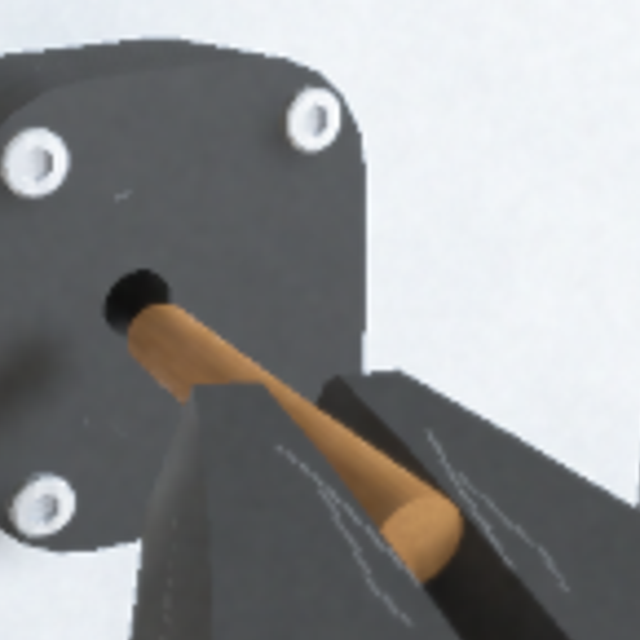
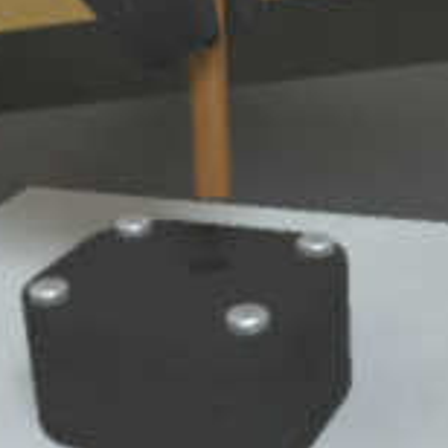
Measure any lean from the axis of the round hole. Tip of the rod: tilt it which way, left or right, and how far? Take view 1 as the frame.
5° to the left
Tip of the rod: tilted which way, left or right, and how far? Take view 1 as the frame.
5° to the right
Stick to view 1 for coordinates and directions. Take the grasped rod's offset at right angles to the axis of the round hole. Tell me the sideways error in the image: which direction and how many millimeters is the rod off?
Left, 2 mm
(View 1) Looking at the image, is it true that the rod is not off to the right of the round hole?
Yes
